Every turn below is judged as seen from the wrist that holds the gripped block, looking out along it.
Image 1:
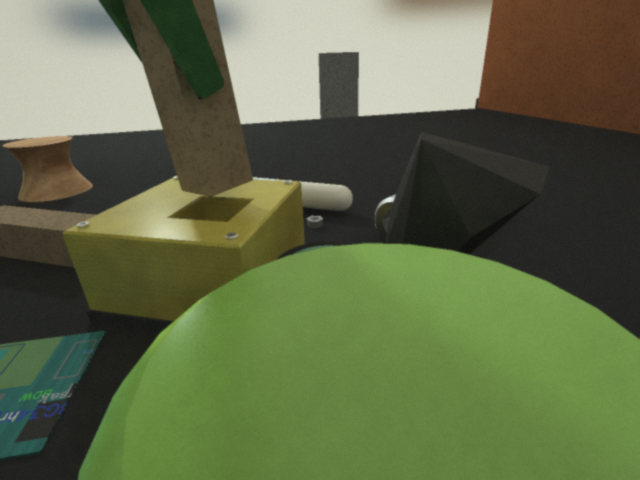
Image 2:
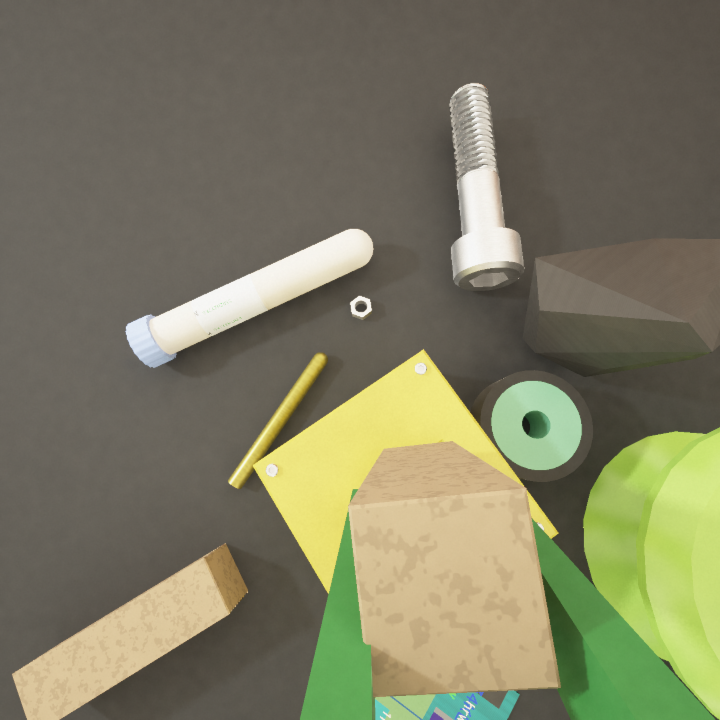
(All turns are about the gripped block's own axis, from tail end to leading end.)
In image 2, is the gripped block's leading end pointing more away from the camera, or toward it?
away
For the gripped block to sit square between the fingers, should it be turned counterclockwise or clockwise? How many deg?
clockwise, 4.2 degrees
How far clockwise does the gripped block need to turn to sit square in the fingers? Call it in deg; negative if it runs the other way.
4.2
